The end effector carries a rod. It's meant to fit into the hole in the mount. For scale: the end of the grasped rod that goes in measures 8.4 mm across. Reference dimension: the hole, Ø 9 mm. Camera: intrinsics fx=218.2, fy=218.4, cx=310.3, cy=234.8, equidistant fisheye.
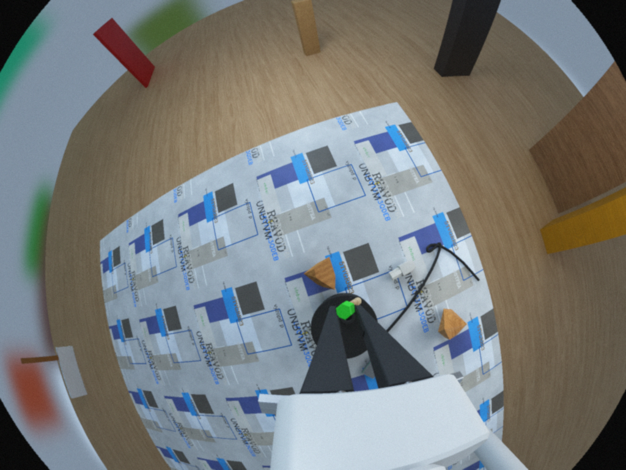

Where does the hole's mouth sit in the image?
(347, 317)
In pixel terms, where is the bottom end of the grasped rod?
(357, 301)
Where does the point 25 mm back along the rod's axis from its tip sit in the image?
(353, 304)
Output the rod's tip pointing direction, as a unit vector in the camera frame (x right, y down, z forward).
[0.36, 0.17, 0.92]
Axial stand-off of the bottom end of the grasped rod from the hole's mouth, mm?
Unclear when looking along the axis: probably 0 to 17 mm. A side view would help.
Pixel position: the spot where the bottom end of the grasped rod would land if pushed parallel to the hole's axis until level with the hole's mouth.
(357, 300)
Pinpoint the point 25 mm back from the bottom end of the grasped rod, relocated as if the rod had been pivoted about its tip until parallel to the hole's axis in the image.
(359, 303)
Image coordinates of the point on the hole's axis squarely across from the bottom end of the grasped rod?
(347, 317)
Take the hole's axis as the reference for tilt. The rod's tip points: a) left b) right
b
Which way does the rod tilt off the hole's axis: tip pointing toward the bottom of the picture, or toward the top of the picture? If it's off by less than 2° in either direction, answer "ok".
ok
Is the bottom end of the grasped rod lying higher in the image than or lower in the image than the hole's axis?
Higher
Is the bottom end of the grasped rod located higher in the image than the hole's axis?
Yes
